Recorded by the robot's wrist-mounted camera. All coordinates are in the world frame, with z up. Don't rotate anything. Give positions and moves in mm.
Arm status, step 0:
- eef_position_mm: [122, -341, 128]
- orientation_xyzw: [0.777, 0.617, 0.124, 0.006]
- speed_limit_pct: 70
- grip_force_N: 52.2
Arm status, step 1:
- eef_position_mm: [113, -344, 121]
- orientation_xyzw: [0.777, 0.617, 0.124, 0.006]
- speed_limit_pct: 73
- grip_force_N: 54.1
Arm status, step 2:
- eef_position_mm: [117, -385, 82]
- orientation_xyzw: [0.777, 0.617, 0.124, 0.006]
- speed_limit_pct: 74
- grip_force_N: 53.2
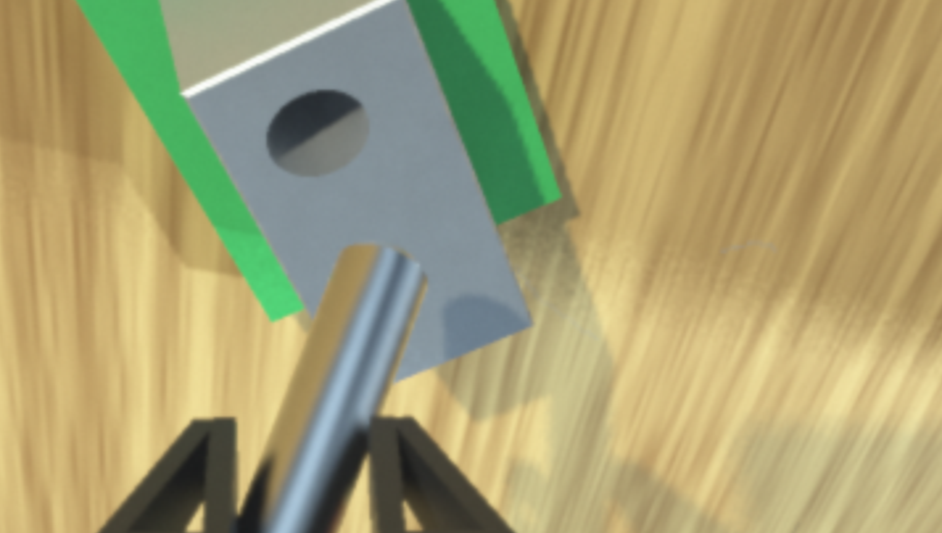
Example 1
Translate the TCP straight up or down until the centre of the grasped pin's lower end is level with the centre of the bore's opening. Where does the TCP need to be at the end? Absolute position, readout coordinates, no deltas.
[117, -385, 58]
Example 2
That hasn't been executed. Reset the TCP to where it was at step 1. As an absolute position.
[113, -344, 121]
